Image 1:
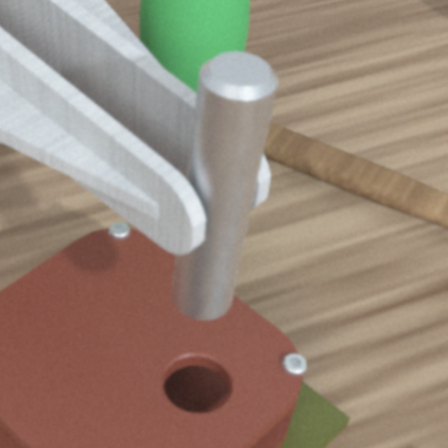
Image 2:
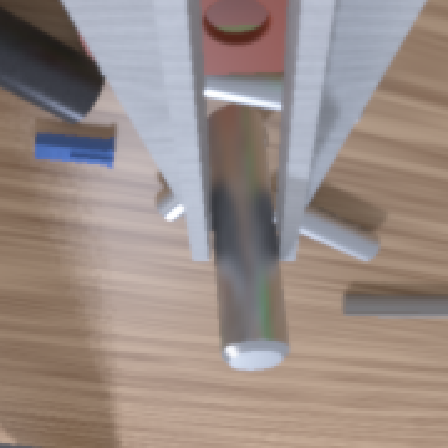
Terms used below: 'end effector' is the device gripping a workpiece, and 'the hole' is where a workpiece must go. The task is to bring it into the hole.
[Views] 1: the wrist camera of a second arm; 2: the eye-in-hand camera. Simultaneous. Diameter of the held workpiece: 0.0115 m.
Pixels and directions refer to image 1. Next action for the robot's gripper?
Tilt the workpiece's back end 3° left and 3° towards the camera, pivoting on its tip. Then push it straight in.
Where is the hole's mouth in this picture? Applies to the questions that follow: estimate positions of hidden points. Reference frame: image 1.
(197, 382)
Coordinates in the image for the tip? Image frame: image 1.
(200, 301)
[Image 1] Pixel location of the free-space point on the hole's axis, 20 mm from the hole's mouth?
(203, 325)
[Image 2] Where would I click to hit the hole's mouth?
(237, 22)
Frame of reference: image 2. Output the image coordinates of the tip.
(233, 118)
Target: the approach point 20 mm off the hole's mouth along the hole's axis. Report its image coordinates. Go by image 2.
(238, 89)
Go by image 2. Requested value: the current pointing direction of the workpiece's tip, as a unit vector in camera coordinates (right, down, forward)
[-0.08, -0.86, 0.51]
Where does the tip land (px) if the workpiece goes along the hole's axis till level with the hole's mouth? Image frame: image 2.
(232, 20)
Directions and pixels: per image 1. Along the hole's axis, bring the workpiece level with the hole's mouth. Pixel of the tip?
(192, 383)
